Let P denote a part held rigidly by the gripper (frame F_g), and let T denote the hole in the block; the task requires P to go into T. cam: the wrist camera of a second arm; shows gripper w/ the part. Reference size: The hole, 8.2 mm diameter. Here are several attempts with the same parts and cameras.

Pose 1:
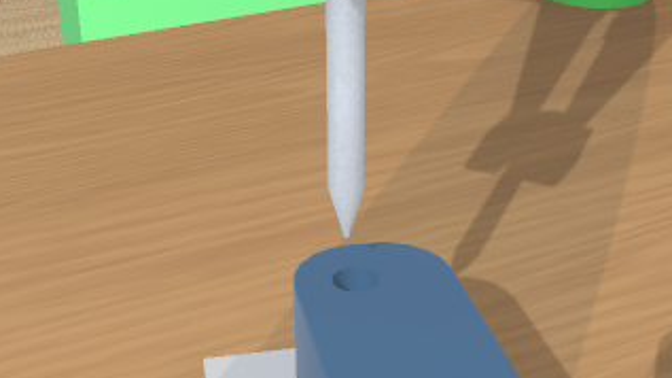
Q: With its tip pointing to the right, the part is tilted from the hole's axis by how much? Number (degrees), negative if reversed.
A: 0
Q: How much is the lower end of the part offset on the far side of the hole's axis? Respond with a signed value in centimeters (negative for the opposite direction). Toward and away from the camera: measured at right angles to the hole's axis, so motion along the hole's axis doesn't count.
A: 0.02
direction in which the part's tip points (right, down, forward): [0.04, 0.91, 0.42]

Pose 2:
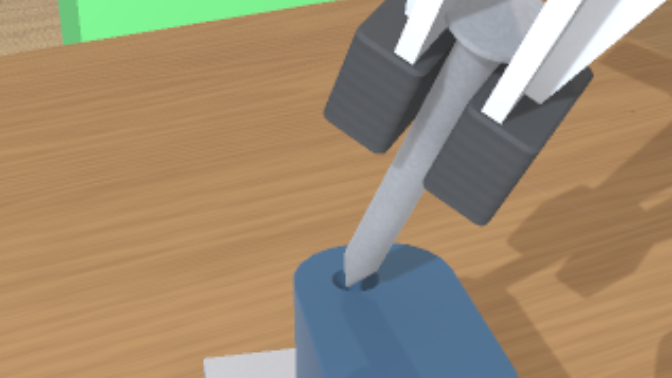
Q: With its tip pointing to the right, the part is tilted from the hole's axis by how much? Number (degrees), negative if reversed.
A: -15
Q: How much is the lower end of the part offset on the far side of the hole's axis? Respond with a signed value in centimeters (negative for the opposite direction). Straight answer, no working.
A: -0.25
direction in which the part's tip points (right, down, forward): [-0.20, 0.54, 0.82]

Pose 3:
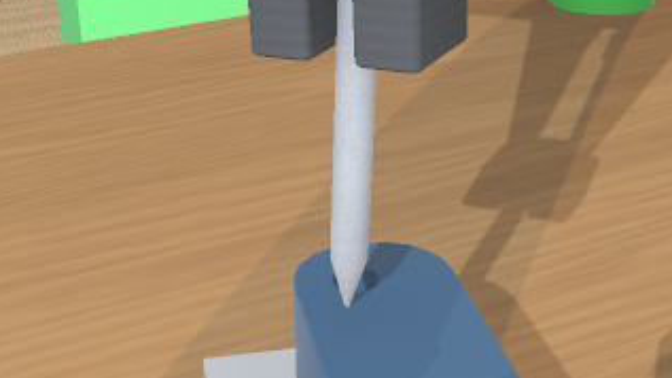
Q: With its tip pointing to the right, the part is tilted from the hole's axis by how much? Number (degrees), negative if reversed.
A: -2
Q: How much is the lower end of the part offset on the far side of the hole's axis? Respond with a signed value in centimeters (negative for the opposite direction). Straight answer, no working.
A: -0.87
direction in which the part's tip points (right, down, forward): [0.00, 0.90, 0.44]

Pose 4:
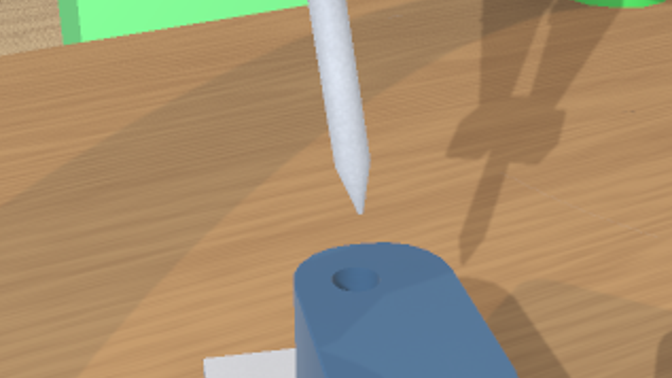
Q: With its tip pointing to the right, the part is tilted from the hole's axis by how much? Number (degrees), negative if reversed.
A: 8
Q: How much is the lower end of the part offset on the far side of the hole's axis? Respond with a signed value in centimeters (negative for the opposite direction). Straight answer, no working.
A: 0.48
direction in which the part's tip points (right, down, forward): [0.18, 0.93, 0.32]

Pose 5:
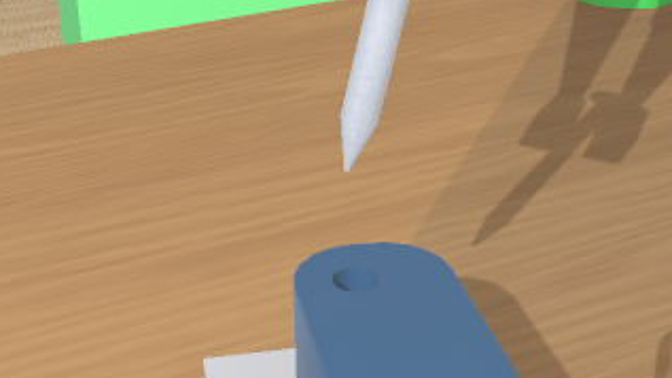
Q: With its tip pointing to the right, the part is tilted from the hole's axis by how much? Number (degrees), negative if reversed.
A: -13
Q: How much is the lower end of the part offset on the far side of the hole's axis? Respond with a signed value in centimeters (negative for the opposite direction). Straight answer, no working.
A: -0.07
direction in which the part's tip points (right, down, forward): [-0.19, 0.88, 0.43]

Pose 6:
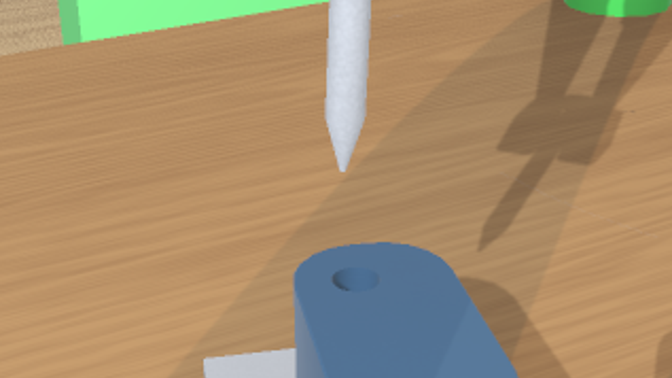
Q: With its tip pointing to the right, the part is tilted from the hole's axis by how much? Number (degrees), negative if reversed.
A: -3
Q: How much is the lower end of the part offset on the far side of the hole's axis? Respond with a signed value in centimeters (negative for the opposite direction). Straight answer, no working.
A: -0.77
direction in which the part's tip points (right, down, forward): [-0.01, 0.89, 0.46]

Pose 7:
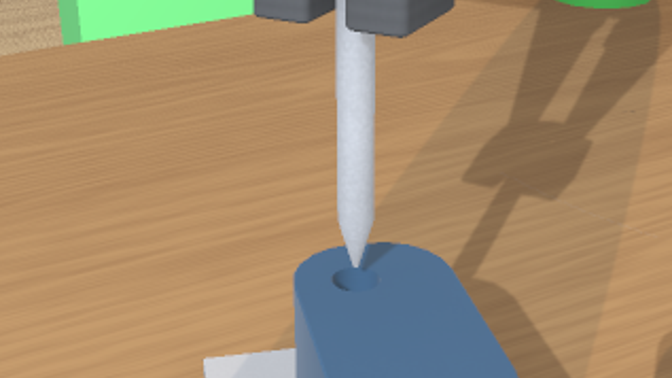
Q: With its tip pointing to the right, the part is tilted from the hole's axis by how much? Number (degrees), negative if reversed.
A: 0
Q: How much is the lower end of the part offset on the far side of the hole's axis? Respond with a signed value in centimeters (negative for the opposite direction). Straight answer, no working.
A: 0.00
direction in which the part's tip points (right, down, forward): [0.04, 0.91, 0.42]

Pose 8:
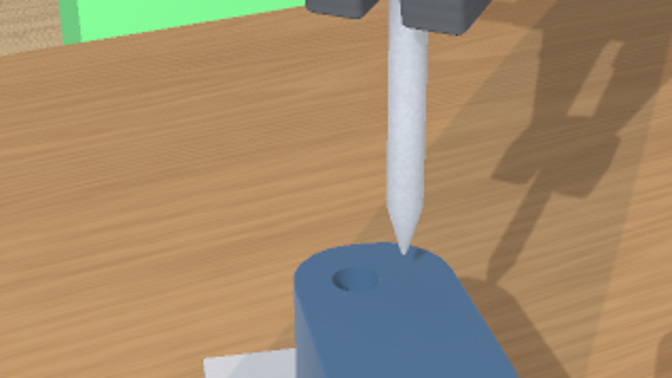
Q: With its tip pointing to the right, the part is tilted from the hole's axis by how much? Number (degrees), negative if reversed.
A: 0
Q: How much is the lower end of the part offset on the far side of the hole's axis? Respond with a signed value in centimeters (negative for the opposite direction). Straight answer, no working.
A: 0.13
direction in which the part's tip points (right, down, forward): [0.04, 0.91, 0.42]
